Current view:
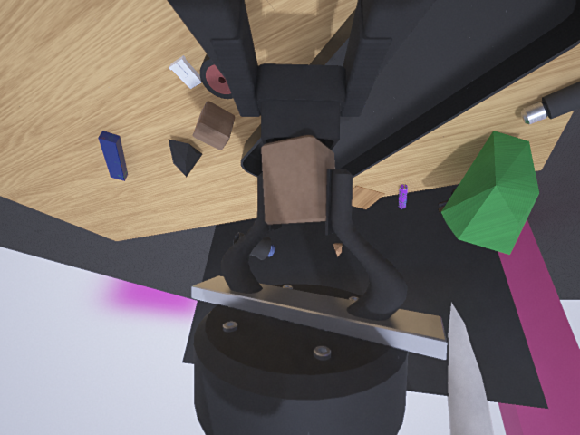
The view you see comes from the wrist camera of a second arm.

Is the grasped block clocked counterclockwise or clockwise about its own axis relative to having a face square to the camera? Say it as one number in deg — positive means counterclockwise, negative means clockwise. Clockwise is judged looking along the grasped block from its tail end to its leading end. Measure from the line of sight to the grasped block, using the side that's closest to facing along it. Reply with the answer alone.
23.2
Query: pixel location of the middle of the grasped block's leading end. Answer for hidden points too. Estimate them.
(299, 148)
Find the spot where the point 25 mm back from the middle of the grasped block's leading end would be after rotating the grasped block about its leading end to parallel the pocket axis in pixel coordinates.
(298, 212)
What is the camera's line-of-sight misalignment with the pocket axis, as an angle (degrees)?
77.9°
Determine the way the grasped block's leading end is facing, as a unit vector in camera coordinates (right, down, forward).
[-0.06, -1.00, 0.03]
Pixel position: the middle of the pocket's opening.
(298, 148)
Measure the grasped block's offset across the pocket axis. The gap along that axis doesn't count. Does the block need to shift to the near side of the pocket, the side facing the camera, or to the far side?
far
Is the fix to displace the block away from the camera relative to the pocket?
Yes
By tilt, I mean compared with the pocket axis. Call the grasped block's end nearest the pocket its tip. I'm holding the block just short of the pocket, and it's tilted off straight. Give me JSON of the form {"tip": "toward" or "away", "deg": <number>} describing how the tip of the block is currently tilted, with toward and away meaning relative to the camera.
{"tip": "away", "deg": 4.3}
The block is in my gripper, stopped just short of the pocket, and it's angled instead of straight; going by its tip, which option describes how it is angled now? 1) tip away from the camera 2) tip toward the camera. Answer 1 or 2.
1
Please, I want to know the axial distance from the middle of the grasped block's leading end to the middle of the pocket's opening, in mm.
1.5 mm
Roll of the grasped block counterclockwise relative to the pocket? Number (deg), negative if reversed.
26.5
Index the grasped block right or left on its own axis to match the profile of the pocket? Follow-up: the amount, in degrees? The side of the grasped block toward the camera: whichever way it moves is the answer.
Right, 26.5°
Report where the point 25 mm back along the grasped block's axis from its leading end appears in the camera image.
(303, 212)
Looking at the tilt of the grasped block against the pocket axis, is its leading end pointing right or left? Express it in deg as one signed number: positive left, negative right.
4.3
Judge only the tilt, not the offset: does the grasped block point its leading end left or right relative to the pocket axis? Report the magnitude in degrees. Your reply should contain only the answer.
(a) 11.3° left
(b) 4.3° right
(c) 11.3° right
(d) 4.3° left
d
